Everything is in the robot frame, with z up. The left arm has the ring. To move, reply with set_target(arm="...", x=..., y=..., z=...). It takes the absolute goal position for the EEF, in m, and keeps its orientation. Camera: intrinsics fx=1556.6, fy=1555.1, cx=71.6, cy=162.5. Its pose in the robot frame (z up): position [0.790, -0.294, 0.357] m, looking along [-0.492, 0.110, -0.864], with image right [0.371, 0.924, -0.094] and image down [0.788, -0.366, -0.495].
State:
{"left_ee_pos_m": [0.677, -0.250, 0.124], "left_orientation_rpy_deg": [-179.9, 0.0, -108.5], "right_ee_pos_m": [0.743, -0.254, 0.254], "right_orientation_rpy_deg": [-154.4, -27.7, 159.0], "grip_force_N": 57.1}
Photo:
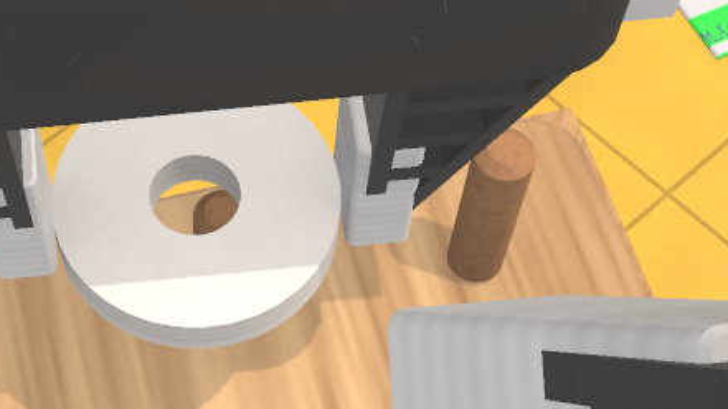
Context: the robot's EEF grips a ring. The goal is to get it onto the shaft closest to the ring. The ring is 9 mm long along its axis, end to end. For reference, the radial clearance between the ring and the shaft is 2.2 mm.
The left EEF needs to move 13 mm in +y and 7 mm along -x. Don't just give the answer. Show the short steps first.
Now at [0.677, -0.250, 0.124]
Move by [-0.007, 0.013, 0.000]
x: 0.677 - 0.007 = 0.670
y: -0.250 + 0.013 = -0.237
z: 0.124 + 0.000 = 0.124
Final answer: set_target(arm="left", x=0.670, y=-0.237, z=0.124)
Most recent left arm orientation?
[-179.9, 0.0, -108.5]
